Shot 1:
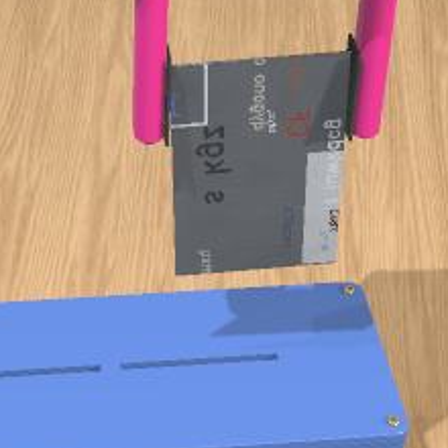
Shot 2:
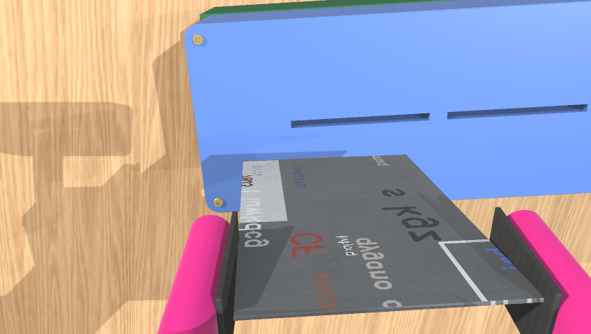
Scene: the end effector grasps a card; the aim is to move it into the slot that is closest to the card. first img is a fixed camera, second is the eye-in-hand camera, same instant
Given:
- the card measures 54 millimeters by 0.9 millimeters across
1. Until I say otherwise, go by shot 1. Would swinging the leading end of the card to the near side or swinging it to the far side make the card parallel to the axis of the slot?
near side
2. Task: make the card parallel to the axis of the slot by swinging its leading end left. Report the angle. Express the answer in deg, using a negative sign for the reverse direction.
+4
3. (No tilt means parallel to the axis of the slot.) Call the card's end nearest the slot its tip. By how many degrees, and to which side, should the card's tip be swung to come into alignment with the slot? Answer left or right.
4 degrees, left
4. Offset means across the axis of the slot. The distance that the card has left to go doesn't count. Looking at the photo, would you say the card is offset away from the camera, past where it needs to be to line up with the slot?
Yes
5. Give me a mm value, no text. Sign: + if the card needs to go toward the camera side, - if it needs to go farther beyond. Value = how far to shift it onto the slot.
3.8
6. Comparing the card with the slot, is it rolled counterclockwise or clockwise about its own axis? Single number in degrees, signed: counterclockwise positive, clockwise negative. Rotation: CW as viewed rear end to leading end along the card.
-2
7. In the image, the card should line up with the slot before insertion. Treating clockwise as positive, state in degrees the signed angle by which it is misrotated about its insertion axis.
+2°
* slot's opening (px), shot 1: (199, 361)
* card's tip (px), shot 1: (255, 269)
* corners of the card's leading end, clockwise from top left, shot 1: (179, 274), (330, 261), (331, 263), (179, 276)
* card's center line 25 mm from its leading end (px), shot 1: (256, 213)
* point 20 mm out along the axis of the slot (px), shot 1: (203, 319)
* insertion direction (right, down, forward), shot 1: [-0.03, 0.72, 0.69]
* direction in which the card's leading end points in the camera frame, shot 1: [0.04, 0.68, 0.73]
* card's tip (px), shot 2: (325, 158)
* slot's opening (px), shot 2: (360, 120)
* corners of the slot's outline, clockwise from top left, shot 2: (290, 120), (429, 113), (429, 120), (291, 128)
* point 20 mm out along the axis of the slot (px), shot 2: (366, 135)
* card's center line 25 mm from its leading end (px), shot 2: (337, 185)
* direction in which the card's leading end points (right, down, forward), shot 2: [-0.08, -0.31, 0.95]
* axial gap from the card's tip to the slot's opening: 41.5 mm
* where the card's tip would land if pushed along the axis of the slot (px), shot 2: (319, 123)
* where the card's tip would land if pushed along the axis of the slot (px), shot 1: (245, 358)
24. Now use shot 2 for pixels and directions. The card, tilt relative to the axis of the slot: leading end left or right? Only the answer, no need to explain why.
left
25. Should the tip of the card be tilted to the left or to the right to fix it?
The tip should be tilted to the right.
